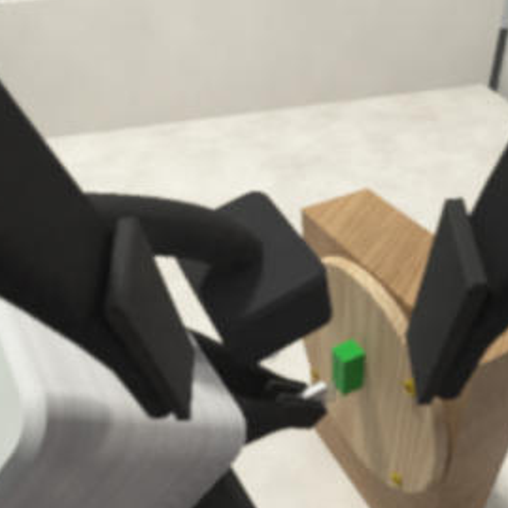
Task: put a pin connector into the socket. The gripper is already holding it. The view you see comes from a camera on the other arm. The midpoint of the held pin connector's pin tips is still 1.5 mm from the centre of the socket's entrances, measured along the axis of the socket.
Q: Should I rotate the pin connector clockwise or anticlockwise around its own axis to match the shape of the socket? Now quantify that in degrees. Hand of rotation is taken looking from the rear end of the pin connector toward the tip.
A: Can't tell exactly from this view: somewhere between 22° clockwise and 9° anticlockwise. I'd look again from closer, or from another side.
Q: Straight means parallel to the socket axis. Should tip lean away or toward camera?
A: toward
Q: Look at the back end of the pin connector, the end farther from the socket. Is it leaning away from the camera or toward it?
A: Toward it
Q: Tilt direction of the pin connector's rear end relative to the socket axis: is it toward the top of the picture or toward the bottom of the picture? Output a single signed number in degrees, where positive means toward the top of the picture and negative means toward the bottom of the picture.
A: -2
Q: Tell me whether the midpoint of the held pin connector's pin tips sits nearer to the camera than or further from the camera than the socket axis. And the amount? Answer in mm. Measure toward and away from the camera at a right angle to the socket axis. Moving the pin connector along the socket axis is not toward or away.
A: Unclear from this view: probably between 1.0 mm nearer and 10.0 mm further. A closer look or another angle would help.
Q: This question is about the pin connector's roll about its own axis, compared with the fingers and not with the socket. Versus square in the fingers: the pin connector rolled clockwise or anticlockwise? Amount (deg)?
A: Hard to tell from this view: probably between 0° and 32° anticlockwise. I'd look again from closer, or from another side.
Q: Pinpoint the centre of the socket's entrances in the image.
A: [337, 372]
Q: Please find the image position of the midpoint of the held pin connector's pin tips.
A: [336, 389]
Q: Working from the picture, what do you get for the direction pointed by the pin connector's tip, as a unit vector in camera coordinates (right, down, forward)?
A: [0.82, -0.37, 0.44]
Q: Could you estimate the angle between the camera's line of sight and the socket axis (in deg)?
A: 69
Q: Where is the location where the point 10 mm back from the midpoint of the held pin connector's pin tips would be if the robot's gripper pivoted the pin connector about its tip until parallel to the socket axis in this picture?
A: [318, 397]
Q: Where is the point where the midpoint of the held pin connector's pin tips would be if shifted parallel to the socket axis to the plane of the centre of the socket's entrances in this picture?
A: [338, 388]
